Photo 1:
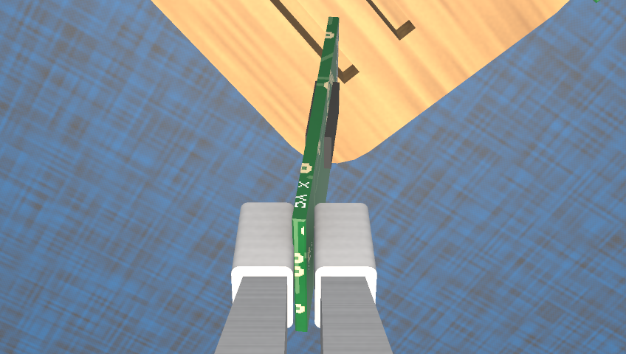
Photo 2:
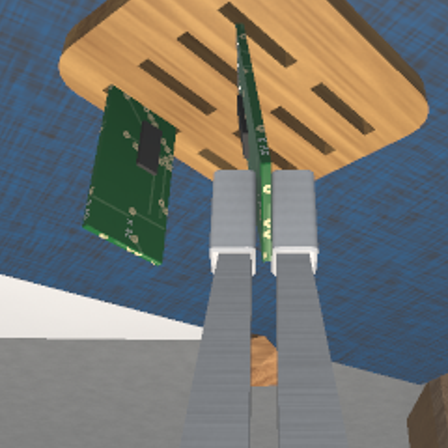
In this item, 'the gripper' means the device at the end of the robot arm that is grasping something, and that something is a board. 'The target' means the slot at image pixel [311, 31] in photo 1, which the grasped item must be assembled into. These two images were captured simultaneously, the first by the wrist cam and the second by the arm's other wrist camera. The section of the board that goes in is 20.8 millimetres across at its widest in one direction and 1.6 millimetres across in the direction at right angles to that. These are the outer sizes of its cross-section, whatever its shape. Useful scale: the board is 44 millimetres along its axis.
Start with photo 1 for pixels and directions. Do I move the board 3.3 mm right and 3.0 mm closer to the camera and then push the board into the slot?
Not yet. That move goes the wrong way. Swing the board's back end 7.8° right and 13.4° closer to the camera, pivoting on its tip. Turn it 40.8° counterclockwise, as seen from its back end. Shift the board 3.3 mm left and 3.0 mm closer to the camera. Then slide it straight in.
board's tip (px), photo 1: (333, 72)
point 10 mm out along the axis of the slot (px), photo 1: (311, 50)
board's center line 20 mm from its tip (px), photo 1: (320, 151)
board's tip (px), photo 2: (241, 68)
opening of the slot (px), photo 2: (258, 36)
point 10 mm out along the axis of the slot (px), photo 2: (258, 69)
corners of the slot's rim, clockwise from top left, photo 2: (216, 10), (229, 1), (297, 61), (285, 68)
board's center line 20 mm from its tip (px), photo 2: (251, 125)
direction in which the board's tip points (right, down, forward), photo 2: [-0.12, -0.61, 0.79]
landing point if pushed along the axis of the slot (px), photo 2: (242, 27)
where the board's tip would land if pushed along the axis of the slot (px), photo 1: (330, 46)
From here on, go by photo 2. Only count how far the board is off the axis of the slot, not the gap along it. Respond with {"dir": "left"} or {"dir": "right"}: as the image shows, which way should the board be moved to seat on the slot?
{"dir": "right"}
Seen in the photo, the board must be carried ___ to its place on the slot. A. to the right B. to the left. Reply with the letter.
A
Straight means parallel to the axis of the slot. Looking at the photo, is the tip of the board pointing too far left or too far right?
It's pointing too far left.
